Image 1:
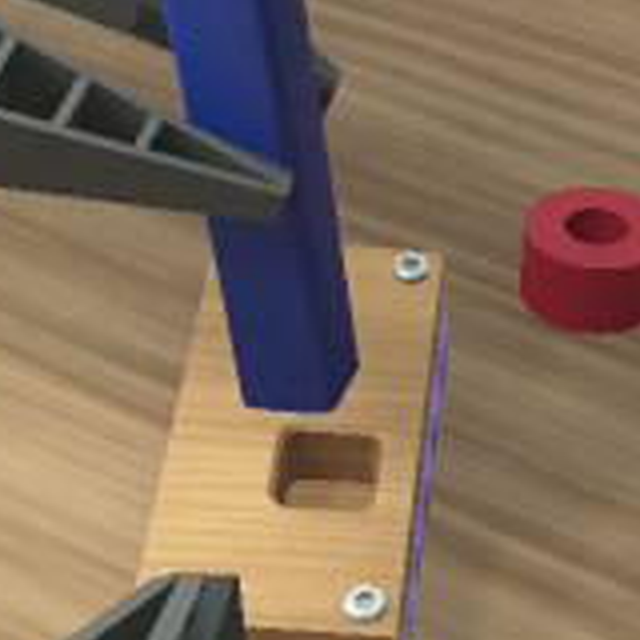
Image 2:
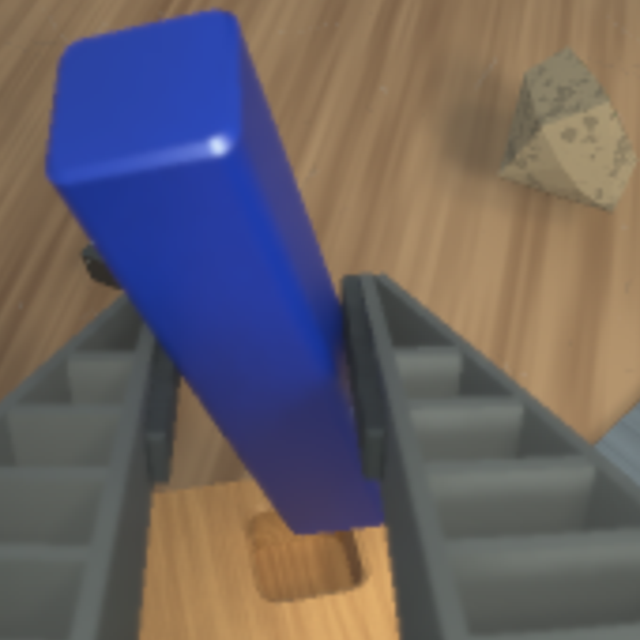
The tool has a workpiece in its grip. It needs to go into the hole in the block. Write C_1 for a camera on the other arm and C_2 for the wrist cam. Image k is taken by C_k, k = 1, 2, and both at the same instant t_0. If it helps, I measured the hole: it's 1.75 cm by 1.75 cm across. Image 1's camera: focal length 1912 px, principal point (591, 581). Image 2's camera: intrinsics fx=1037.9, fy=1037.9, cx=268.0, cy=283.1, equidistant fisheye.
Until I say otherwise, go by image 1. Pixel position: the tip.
(302, 387)
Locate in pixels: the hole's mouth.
(328, 466)
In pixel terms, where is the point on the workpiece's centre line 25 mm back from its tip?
(278, 250)
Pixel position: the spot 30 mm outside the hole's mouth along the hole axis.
(321, 347)
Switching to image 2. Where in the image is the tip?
(338, 482)
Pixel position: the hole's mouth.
(305, 546)
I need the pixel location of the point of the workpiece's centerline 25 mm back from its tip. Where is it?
(304, 414)
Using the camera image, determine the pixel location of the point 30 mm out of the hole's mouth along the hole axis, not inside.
(310, 449)
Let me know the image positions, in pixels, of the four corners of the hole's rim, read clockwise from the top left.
(246, 511), (344, 494), (367, 581), (264, 599)
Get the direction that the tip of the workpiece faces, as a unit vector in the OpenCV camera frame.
[0.23, 0.52, 0.82]
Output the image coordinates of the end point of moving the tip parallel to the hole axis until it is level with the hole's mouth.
(331, 556)
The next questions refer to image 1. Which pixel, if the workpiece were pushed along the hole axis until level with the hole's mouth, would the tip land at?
(309, 482)
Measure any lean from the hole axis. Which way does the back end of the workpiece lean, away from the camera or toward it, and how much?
Away from the camera, 16.1 degrees.
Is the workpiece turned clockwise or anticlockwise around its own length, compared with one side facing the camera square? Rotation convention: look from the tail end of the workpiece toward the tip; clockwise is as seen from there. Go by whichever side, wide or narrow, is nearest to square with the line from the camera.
clockwise
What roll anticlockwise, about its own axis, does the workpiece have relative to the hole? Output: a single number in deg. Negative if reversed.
-9.6
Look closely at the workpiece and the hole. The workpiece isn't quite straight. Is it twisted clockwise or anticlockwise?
clockwise
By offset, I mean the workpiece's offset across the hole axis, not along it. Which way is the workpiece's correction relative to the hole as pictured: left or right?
Right
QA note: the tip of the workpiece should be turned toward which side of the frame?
Left
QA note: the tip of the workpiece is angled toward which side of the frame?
Right
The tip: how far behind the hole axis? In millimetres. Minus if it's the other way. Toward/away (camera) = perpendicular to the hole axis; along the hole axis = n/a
-3.2
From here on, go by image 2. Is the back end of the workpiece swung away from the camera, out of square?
No
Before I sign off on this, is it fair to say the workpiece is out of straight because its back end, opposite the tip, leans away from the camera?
No
